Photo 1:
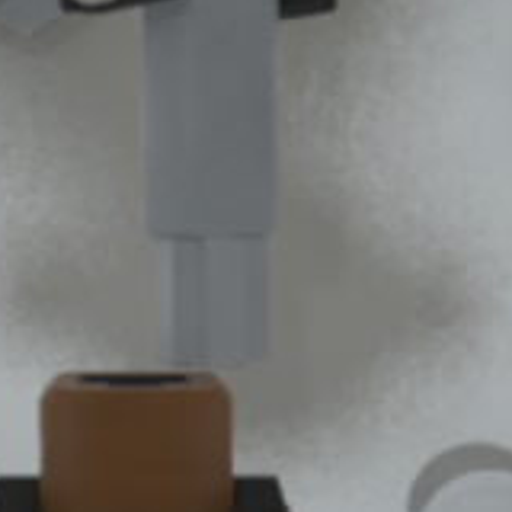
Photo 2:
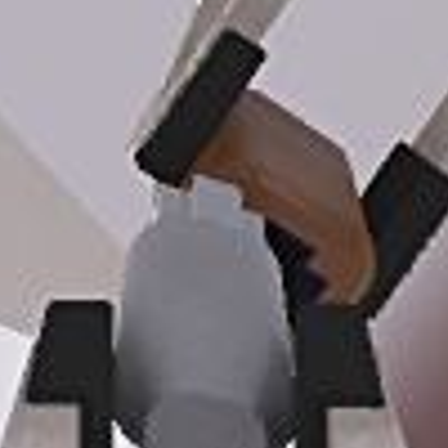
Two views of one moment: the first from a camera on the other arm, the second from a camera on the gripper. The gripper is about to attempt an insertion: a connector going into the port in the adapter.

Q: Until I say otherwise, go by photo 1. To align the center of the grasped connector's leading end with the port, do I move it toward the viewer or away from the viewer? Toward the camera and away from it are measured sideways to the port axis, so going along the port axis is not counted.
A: away
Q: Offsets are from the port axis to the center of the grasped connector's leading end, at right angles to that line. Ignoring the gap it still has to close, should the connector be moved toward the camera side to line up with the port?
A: No
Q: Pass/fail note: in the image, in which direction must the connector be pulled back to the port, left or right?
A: Left
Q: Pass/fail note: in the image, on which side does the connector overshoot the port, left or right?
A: Right
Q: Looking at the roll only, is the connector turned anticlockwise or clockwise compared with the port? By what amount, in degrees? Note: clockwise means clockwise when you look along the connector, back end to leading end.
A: anticlockwise, 16°
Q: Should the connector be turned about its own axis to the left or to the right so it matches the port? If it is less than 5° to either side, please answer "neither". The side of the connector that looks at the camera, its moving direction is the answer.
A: left
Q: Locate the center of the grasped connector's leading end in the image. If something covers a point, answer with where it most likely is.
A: x=212, y=362
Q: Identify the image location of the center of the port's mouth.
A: x=134, y=379
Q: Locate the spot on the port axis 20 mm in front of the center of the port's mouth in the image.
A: x=134, y=211
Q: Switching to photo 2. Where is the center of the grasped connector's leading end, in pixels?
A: x=202, y=226
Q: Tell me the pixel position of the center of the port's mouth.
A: x=259, y=279
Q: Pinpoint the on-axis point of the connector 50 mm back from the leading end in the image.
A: x=205, y=424
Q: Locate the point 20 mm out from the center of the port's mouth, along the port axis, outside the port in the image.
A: x=264, y=348
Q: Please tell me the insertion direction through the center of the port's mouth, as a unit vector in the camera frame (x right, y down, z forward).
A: [-0.01, -0.22, 0.98]
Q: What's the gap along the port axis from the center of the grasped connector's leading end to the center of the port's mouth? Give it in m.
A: 0.0023 m
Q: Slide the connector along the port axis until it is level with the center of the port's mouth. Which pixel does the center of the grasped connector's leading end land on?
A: x=202, y=219
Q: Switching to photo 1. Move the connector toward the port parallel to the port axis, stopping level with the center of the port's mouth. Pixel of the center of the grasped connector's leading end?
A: x=211, y=381
